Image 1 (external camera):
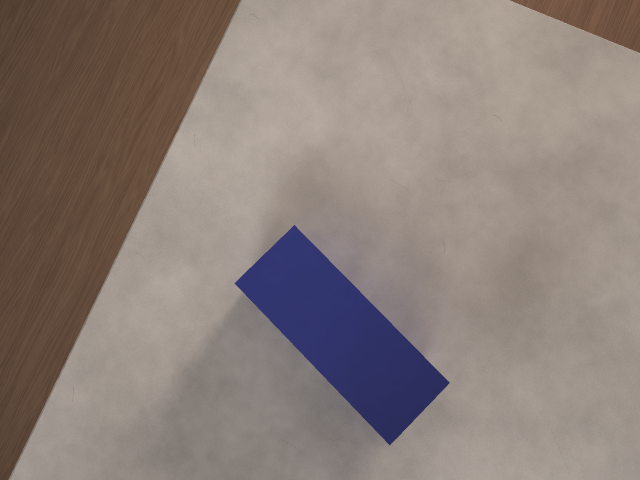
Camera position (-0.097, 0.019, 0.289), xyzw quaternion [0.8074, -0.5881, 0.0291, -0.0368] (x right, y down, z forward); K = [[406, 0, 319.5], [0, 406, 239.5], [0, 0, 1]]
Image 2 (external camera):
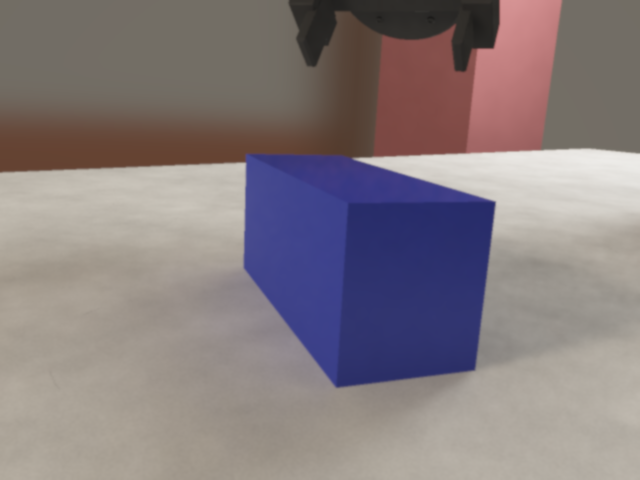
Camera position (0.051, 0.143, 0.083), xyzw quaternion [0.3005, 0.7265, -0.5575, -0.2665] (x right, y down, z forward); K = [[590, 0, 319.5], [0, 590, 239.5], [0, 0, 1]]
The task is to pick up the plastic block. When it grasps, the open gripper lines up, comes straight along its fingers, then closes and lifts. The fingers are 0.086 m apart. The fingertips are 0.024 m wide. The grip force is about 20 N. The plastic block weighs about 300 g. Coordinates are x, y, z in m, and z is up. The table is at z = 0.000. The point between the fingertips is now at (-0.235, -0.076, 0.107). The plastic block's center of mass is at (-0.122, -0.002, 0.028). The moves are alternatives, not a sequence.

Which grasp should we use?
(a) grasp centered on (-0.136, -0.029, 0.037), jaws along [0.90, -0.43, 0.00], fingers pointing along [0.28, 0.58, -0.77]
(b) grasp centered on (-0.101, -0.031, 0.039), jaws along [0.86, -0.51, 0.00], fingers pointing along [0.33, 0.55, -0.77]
(a)

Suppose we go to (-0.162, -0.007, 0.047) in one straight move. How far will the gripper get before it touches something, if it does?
About 0.104 m

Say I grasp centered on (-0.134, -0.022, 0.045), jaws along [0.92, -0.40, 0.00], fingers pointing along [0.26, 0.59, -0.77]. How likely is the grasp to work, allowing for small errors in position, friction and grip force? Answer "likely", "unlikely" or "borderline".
likely

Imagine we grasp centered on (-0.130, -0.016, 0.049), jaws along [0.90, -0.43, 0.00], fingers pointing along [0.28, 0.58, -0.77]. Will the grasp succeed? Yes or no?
Yes

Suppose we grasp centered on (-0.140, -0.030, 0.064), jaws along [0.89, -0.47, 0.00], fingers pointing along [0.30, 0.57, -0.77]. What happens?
The fingers miss it, and close on air.

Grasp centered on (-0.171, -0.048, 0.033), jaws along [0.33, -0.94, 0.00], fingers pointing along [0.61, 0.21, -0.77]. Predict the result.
It slips out as the fingers close.
